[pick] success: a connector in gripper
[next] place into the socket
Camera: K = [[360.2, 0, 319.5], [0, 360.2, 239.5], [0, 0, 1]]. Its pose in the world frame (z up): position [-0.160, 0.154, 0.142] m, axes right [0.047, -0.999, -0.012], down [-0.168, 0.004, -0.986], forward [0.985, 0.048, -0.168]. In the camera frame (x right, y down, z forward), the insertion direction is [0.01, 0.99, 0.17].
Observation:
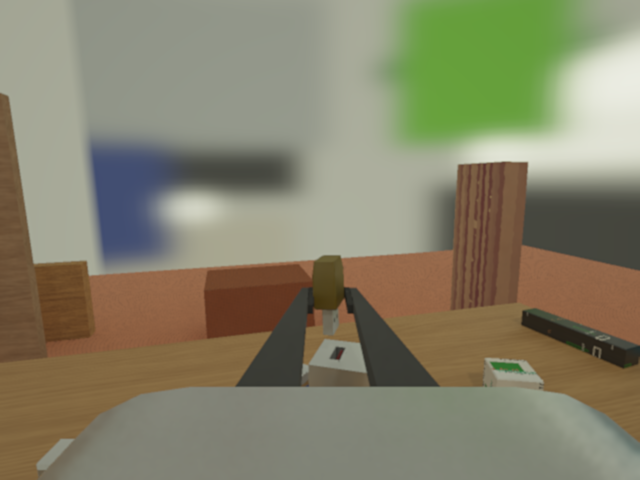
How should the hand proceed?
Tilt the connector's top 2° right and 2° closer to the camera, pivoting on its bottom. Move the connector 2.7 mm right and 0.7 mm closer to the camera. Then push it straight in.

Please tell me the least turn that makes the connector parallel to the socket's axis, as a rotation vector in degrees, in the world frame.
[2, -2, 0]

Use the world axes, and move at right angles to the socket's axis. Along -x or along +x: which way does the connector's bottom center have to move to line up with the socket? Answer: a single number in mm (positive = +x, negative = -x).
-0.6

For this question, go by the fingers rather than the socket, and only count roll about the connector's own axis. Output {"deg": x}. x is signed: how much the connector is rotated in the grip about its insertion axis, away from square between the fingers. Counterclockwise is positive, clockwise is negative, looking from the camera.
{"deg": -15}

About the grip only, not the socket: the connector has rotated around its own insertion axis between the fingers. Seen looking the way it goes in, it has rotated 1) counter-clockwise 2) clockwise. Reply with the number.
2

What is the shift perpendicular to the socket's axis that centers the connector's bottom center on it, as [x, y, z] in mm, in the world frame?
[-0.6, -2.7, 0.0]
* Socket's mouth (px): [337, 353]
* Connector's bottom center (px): [331, 330]
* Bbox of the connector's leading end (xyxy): [323, 325, 339, 335]
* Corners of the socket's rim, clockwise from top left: [335, 346], [345, 347], [339, 360], [328, 359]
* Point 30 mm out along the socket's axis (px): [337, 288]
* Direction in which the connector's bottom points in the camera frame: [0.05, 0.99, 0.13]
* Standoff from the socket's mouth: 10.6 mm
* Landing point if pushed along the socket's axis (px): [331, 352]
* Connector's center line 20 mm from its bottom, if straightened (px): [331, 286]
